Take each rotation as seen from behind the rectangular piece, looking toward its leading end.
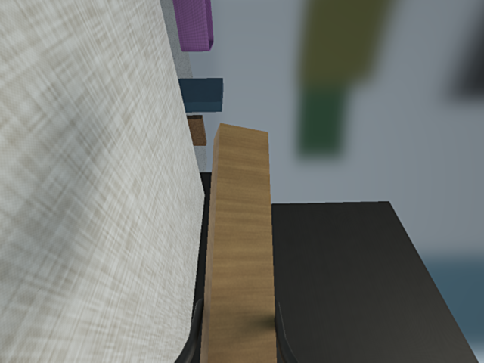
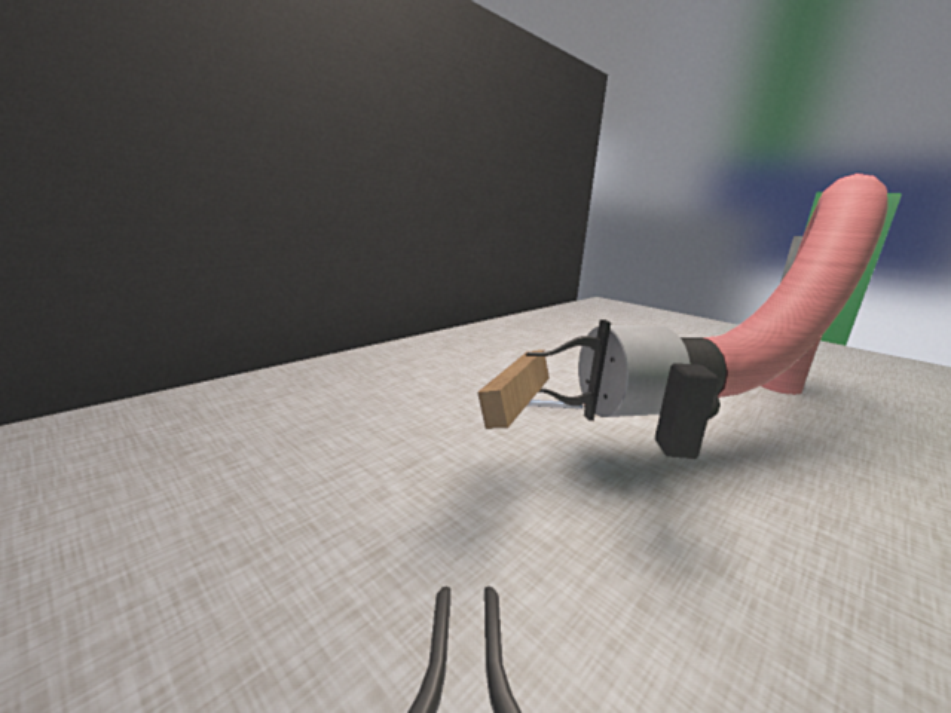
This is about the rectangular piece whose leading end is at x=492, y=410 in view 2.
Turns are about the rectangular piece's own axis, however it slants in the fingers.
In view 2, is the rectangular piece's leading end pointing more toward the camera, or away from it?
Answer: Toward
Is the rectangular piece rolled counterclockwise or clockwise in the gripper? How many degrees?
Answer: 18° clockwise
